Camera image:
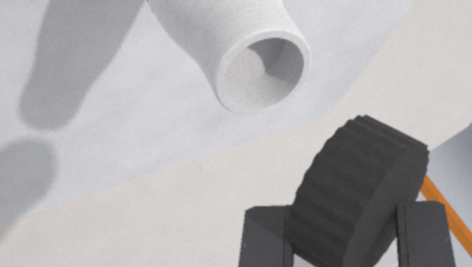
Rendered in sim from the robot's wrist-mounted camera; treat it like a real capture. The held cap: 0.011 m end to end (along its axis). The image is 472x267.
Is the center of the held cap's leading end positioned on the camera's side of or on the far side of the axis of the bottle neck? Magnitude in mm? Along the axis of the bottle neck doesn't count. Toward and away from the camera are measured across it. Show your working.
Leading end at [333, 187], bottle neck at [264, 75]
Gap along the axis ≈ 31.4 mm
Pushed straight on, it lands at [264, 73]
Its miss has a component of 1.8 px towards the camera
Scale that way ≈ 3.59 px/mm
Offset = 1.8 / 3.59 = 0.5 mm
=> 0.5 mm to the camera's side
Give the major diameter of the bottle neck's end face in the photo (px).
102
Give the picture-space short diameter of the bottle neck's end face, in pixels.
74
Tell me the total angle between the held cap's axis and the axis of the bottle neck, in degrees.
28
